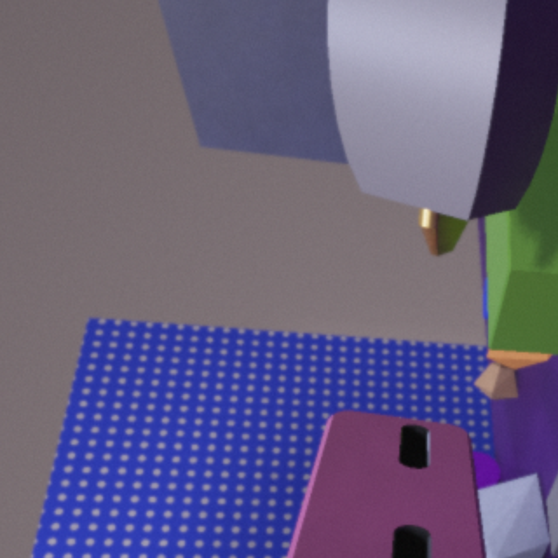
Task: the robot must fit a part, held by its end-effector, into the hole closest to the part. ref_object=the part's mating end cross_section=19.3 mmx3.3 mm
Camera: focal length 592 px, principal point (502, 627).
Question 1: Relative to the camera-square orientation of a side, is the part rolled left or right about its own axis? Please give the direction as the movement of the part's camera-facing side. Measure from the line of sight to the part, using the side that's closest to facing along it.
left

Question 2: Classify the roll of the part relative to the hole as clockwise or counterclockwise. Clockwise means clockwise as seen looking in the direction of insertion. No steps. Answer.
clockwise

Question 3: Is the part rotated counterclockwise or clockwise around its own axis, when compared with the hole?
clockwise

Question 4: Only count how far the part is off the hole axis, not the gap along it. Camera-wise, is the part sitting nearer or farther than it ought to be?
nearer

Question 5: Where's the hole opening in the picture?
(414, 445)

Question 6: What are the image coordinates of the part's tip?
(441, 252)

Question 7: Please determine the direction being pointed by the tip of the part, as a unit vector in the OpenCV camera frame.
[-0.19, 0.74, 0.64]

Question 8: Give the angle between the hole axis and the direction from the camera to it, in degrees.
65°

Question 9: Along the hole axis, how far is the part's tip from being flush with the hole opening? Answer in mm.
41.5 mm

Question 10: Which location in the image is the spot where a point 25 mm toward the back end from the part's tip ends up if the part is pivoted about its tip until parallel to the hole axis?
(461, 55)

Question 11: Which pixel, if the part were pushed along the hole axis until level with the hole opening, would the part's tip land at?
(420, 470)
